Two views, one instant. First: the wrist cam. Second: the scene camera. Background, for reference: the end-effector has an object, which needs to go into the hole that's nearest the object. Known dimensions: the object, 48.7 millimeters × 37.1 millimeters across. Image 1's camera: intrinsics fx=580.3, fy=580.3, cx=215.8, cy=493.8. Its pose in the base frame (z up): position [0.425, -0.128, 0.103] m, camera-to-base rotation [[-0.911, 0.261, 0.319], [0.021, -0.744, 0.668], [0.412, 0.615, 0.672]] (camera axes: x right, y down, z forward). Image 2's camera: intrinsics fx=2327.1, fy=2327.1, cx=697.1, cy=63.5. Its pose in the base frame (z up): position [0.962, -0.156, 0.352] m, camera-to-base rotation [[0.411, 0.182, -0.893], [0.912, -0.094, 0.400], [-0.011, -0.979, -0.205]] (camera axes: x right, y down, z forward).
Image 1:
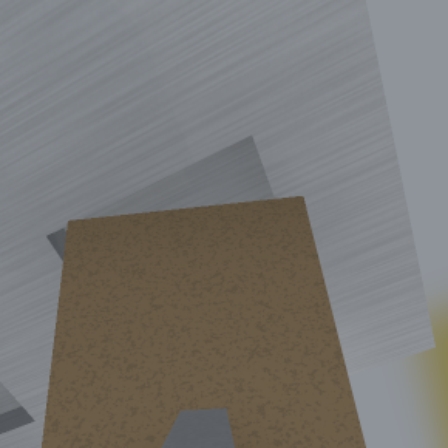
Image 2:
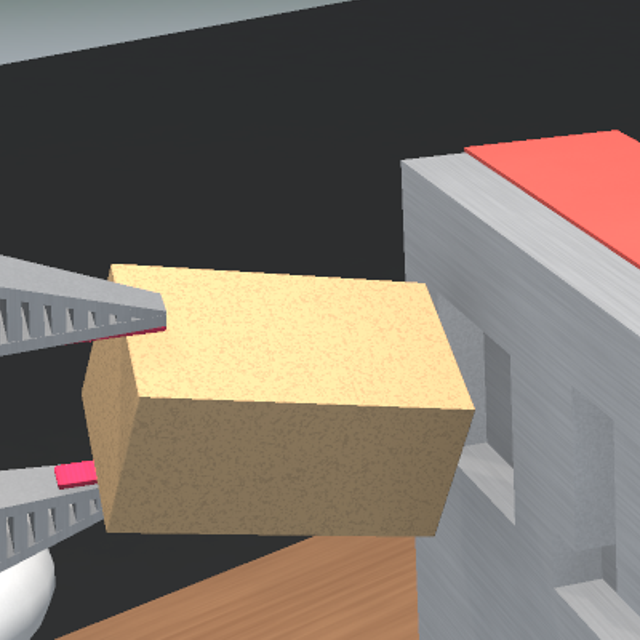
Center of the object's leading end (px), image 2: (430, 407)
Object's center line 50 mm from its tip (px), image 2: (221, 399)
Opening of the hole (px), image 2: (474, 404)

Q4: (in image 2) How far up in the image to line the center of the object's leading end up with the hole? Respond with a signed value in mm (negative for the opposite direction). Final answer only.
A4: -1.0

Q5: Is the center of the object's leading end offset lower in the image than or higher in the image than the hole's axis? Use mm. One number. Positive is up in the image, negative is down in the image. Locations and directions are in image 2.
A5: 1.0
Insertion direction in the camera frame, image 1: [0.02, -0.74, 0.67]
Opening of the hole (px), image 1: (183, 269)
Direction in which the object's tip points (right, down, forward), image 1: [-0.06, -0.85, 0.53]
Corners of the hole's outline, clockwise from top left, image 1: (46, 236), (251, 134), (311, 299), (133, 367)
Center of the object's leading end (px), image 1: (194, 282)

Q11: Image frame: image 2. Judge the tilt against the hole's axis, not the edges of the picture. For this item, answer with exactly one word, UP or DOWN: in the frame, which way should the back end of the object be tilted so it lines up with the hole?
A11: DOWN
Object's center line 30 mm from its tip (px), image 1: (200, 378)

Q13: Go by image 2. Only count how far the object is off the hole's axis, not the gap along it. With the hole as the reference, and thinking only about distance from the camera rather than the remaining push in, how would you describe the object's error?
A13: Further from the camera than the target

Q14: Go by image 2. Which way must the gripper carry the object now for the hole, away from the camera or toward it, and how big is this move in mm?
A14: Toward the camera, 3.4 mm.
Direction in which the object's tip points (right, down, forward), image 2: [0.90, 0.10, 0.43]

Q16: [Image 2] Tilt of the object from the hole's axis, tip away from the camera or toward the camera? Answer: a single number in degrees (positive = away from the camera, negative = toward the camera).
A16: 4

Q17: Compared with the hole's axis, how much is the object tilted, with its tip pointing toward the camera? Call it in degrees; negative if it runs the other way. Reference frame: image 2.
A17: -4
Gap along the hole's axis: 9.8 mm
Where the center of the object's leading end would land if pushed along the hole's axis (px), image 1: (196, 262)
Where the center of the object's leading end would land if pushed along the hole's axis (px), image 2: (470, 401)
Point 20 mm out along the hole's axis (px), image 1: (178, 312)

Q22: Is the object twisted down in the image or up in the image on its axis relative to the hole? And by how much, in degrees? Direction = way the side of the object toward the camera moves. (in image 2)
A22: Down, 20°

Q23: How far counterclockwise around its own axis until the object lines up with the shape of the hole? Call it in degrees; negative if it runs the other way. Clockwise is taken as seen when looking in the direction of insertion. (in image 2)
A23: 20
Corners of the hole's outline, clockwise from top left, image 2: (437, 291), (510, 354), (515, 525), (442, 449)

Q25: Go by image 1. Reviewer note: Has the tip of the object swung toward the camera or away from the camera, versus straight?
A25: The tip has swung 9° toward the camera.

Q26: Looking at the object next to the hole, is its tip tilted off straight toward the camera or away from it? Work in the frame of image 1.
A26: Its tip is tilted off toward the camera.
